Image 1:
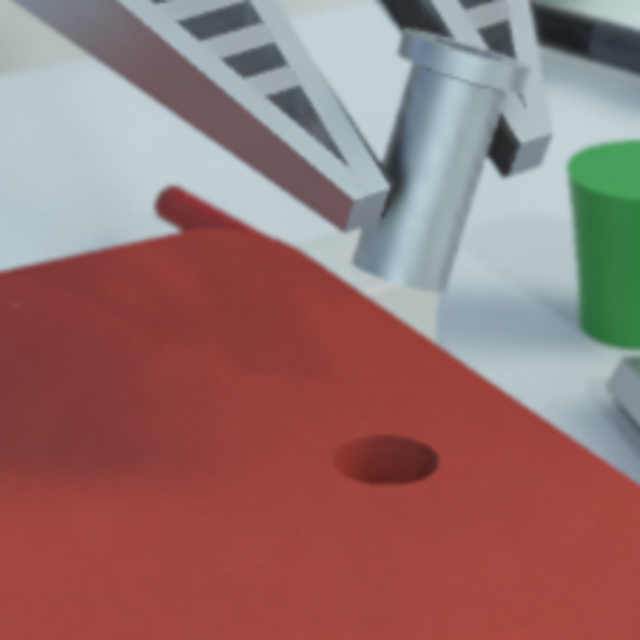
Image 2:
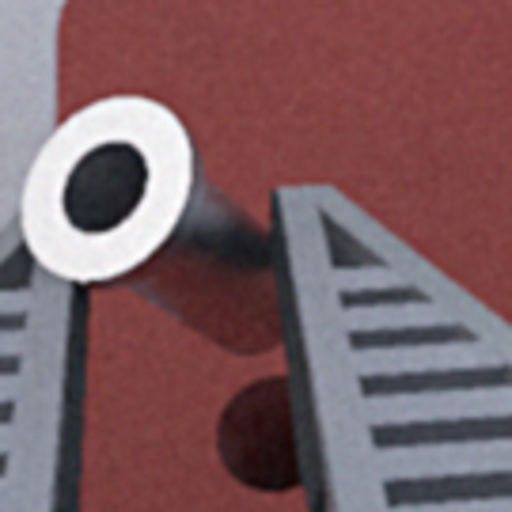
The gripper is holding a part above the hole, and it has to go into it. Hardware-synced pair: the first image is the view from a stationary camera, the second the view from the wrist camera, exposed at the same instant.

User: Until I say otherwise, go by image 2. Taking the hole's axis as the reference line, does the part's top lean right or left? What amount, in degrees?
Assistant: 21° left
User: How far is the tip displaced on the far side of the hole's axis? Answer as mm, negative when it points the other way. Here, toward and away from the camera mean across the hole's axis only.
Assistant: 1.8
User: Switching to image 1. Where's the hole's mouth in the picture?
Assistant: (386, 460)
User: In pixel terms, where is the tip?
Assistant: (398, 276)
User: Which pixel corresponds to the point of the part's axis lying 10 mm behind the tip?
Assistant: (434, 157)
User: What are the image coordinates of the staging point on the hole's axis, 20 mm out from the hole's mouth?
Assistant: (392, 236)
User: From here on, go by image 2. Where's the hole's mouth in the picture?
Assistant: (276, 433)
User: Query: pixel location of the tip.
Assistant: (255, 296)
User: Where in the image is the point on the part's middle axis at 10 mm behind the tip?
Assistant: (181, 242)
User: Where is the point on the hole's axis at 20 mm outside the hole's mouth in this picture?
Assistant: (245, 304)
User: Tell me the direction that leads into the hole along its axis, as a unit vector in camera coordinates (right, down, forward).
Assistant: [0.08, 0.64, 0.77]
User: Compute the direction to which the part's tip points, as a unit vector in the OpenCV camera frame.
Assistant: [0.41, 0.49, 0.76]
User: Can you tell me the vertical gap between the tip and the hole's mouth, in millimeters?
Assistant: 17.4
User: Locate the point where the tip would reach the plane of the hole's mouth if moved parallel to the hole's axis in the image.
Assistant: (280, 408)
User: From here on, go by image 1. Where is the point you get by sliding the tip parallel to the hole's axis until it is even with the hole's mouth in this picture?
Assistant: (392, 470)
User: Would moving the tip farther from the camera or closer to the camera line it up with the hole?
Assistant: Farther
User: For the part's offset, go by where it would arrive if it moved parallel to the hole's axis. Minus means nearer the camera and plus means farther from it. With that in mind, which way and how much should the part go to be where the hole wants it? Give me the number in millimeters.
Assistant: +1.8 mm
